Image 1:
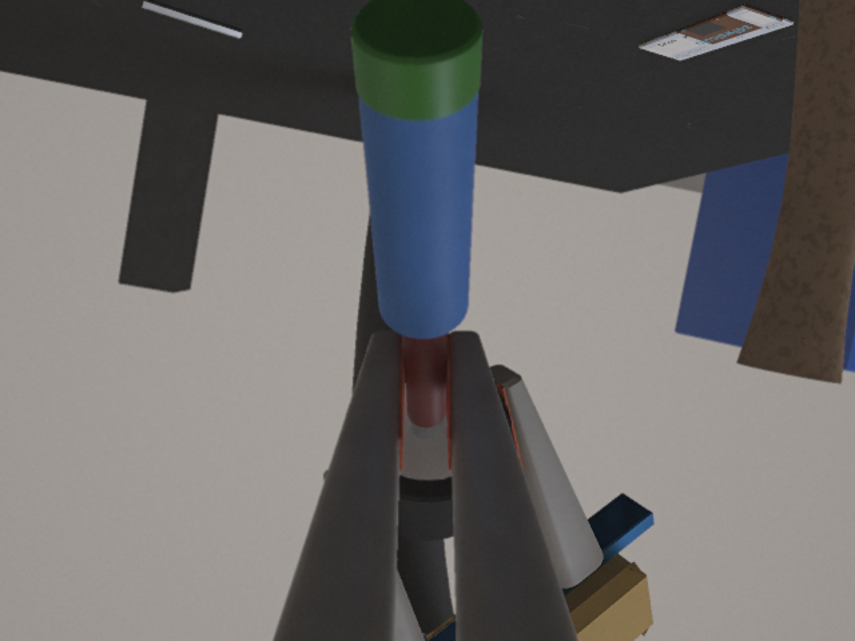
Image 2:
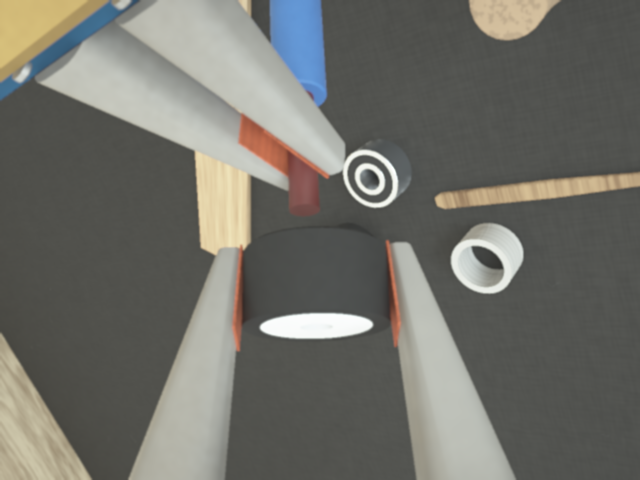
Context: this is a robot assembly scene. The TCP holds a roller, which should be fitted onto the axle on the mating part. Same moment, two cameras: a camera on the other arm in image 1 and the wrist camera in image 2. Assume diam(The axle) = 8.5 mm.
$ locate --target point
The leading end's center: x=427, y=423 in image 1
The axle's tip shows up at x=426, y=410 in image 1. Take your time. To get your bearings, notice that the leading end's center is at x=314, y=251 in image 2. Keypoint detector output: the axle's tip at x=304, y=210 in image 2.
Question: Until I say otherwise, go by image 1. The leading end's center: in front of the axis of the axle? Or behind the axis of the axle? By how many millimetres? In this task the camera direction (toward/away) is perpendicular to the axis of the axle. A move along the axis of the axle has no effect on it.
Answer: 3.5 mm behind

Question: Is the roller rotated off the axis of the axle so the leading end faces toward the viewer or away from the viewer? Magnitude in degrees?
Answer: 1 degree away
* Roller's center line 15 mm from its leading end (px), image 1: x=427, y=455
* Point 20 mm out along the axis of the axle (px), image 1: x=427, y=454
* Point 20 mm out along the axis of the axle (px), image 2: x=307, y=279
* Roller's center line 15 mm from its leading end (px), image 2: x=315, y=304
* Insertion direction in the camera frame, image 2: [-0.05, -0.94, 0.34]
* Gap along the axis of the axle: 11.3 mm
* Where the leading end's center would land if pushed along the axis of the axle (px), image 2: x=312, y=213
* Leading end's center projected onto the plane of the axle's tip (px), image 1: x=427, y=397
